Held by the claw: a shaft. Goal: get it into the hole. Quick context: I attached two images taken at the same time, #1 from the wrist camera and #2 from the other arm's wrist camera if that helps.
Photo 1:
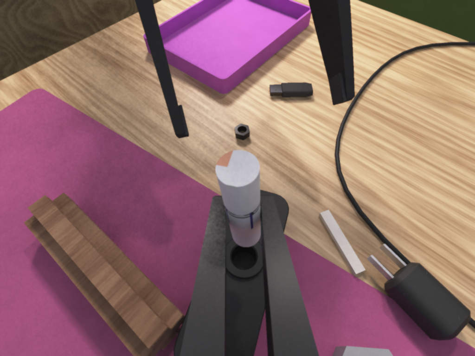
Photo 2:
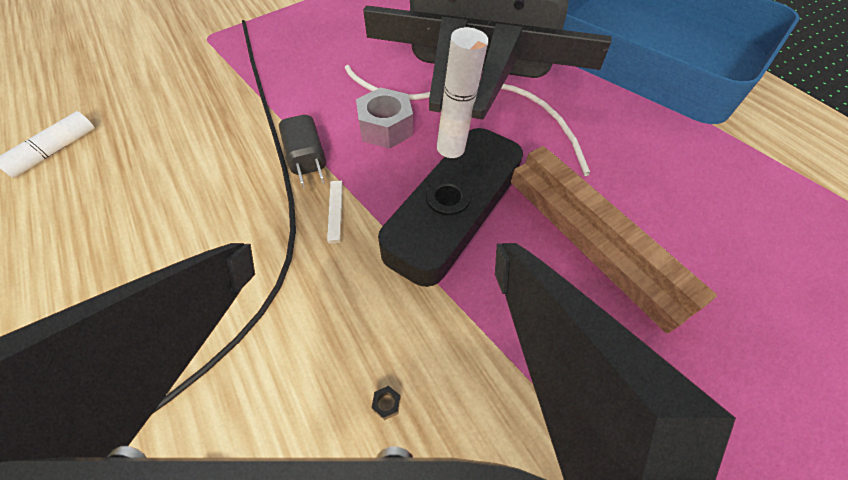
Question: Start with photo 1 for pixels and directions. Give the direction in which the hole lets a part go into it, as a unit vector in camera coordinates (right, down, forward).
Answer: [0.02, 0.53, 0.85]
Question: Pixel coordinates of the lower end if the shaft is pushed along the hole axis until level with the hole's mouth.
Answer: (245, 255)
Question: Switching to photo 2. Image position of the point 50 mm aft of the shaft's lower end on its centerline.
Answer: (465, 60)
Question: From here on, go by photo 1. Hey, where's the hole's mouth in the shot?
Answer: (243, 255)
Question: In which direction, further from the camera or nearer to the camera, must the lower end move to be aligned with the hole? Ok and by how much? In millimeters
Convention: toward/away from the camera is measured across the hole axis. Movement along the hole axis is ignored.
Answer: 0 mm
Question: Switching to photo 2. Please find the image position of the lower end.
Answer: (450, 147)
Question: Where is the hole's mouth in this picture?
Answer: (448, 194)
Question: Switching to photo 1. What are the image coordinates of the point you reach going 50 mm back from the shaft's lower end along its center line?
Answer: (239, 182)
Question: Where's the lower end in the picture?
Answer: (246, 233)
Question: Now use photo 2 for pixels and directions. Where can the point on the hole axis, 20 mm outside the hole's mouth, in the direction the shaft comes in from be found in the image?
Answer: (450, 171)
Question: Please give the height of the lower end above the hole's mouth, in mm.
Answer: 38 mm
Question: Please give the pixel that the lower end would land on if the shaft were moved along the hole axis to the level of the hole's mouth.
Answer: (446, 194)
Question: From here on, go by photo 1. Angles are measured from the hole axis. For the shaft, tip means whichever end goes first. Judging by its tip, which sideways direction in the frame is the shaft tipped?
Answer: Right
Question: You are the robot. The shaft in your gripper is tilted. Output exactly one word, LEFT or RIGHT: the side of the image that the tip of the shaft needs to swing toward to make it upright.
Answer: LEFT
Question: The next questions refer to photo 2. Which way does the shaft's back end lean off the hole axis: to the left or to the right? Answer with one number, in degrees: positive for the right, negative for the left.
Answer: 3
